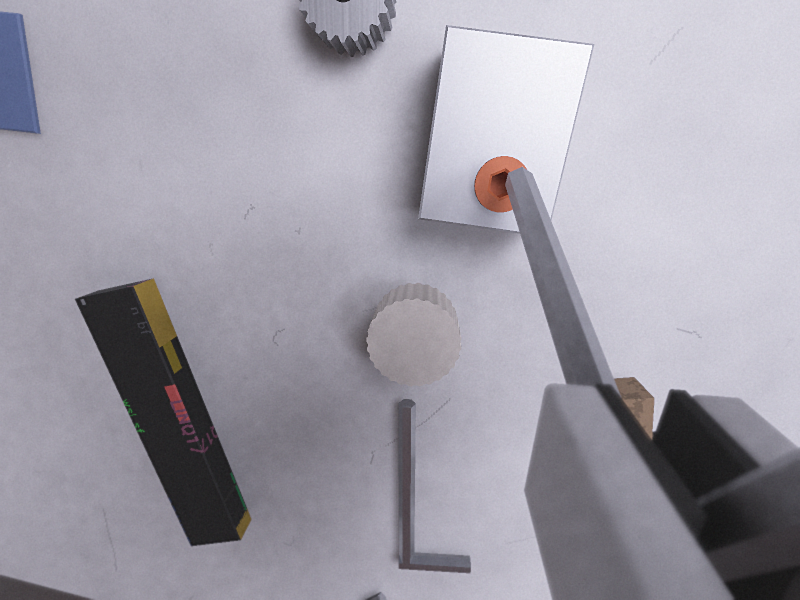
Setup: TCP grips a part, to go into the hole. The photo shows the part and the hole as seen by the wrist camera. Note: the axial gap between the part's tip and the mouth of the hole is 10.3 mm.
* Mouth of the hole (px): (502, 184)

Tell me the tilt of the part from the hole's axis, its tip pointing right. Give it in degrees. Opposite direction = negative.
-4

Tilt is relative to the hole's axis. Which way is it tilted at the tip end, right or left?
left

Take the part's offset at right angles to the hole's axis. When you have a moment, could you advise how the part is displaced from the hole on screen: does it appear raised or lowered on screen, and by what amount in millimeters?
Raised, 1.9 mm

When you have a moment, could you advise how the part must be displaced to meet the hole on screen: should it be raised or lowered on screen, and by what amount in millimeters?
Lowered, 1.9 mm
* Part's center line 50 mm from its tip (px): (573, 336)
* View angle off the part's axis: 36 degrees
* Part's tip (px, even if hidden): (518, 178)

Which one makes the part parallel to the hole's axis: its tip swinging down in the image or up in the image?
Down

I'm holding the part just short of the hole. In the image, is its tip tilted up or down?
Up
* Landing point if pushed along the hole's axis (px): (510, 177)

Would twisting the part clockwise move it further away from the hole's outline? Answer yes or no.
No

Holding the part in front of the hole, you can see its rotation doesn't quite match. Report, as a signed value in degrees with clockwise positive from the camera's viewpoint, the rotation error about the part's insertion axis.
-5 degrees
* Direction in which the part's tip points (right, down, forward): [0.00, -0.76, 0.65]
